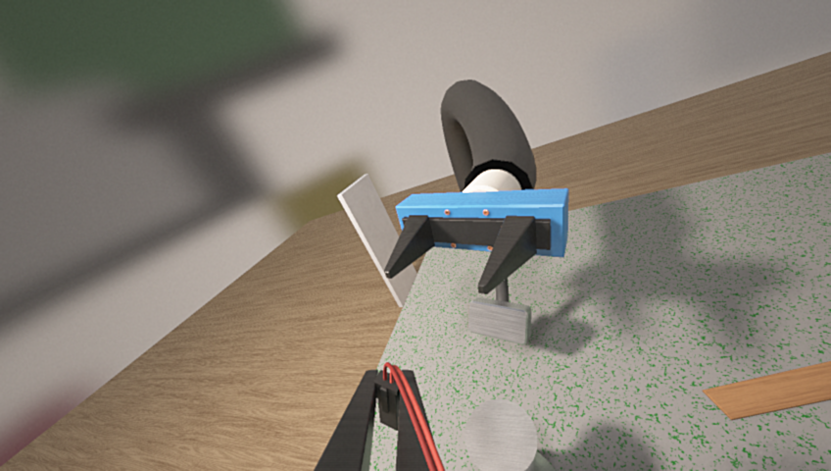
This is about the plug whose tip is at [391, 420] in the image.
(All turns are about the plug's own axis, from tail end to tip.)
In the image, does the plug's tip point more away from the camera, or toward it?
Away

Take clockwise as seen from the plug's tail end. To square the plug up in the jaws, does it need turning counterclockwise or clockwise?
Counterclockwise

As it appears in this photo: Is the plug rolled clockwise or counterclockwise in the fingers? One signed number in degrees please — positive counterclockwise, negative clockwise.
-24

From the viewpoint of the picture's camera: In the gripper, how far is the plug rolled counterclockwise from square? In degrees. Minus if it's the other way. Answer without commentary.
-24

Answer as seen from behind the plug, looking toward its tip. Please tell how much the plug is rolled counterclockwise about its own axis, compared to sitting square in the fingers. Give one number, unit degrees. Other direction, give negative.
-24
